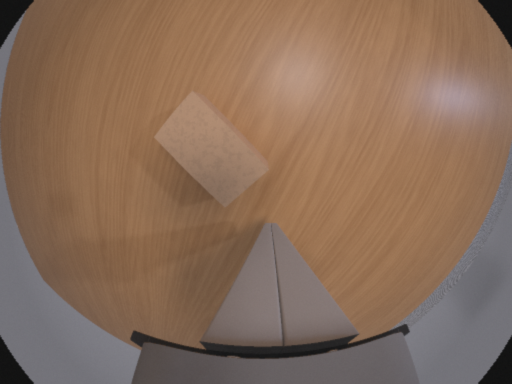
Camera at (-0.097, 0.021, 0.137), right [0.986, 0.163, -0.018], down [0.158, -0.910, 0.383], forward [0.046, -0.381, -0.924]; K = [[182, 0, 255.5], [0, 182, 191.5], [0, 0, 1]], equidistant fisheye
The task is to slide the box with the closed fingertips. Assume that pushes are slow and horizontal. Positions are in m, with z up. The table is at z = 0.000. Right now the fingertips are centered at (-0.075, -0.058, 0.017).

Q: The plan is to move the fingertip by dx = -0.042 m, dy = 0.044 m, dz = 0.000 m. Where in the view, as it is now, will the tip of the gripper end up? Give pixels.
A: (222, 167)

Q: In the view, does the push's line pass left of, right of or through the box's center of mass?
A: Through it

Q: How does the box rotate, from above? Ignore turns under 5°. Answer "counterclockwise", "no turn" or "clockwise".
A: no turn

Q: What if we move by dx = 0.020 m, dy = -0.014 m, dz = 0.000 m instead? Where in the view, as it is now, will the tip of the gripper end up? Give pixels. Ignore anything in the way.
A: (290, 246)

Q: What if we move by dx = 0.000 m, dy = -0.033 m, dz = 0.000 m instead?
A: (262, 259)
